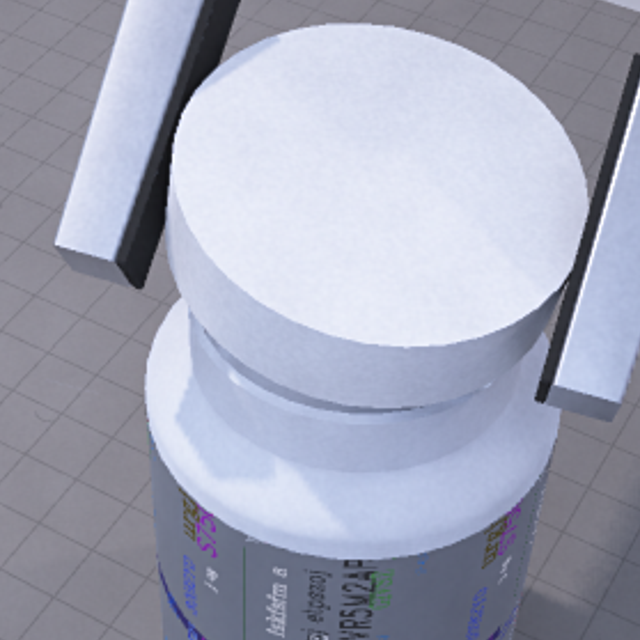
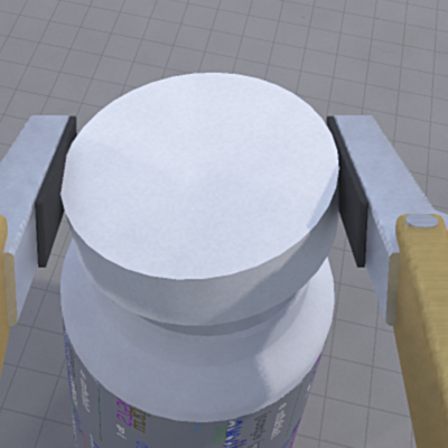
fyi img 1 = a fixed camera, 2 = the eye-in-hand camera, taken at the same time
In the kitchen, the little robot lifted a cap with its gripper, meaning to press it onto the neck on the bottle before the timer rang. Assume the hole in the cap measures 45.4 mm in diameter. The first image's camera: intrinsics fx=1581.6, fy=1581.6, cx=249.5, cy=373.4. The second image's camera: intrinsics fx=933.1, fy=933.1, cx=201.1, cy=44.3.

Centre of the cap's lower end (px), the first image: [363, 241]
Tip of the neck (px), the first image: [358, 289]
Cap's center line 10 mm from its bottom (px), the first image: [377, 189]
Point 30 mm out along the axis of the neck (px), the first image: [371, 104]
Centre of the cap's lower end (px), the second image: [205, 211]
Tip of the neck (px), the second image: [203, 235]
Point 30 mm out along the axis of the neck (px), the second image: [213, 137]
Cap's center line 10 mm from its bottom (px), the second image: [200, 175]
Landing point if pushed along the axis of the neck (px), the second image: [202, 236]
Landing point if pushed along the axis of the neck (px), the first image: [360, 288]
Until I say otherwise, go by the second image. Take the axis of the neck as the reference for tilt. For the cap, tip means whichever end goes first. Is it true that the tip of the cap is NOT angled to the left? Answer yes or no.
yes
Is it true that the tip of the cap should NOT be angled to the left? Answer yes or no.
no
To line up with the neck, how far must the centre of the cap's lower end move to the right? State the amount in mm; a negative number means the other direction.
0.1
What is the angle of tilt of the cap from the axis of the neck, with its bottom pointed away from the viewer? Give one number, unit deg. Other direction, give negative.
-5
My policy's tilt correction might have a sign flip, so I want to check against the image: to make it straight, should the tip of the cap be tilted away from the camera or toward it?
The tip should be tilted away from the camera.
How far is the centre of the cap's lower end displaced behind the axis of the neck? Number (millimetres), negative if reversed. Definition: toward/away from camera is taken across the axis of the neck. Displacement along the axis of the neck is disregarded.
-0.3
